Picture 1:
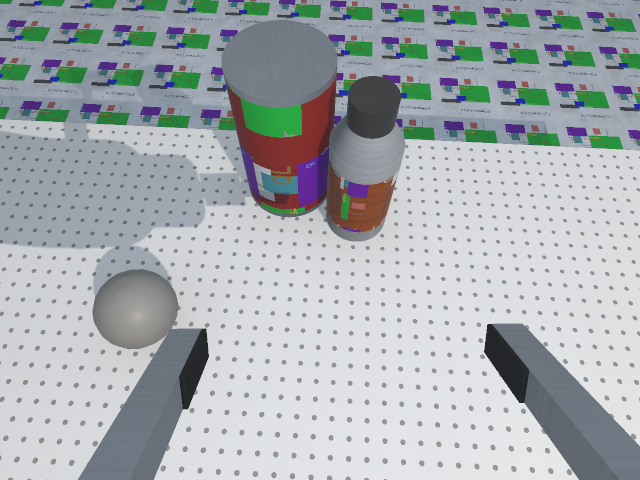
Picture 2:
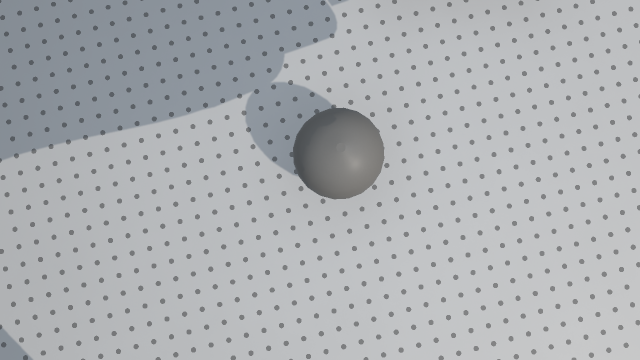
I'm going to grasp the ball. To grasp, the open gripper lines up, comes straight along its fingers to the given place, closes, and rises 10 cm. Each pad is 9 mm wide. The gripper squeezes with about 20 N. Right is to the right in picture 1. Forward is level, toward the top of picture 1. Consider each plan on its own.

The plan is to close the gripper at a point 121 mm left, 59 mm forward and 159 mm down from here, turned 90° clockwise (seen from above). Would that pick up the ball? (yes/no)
yes

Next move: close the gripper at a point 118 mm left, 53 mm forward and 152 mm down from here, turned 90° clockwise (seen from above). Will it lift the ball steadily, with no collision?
Yes.

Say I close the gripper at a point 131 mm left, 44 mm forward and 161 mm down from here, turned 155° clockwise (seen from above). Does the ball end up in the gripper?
Yes

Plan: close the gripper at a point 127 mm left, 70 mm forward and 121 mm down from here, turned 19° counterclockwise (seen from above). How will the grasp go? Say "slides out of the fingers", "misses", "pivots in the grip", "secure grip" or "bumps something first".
slides out of the fingers

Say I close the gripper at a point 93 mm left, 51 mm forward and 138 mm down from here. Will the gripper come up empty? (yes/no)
yes

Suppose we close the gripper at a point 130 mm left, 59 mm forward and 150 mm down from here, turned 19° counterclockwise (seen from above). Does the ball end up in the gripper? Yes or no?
Yes
